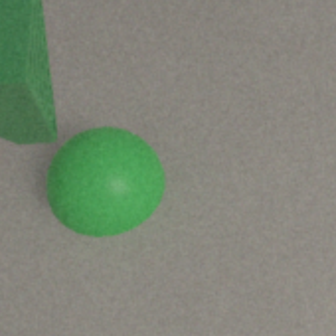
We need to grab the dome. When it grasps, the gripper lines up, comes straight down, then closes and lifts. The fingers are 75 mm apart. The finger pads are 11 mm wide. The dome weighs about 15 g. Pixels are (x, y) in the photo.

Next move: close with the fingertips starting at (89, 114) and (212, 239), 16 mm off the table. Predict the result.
It slips out of the fingers as they lift.
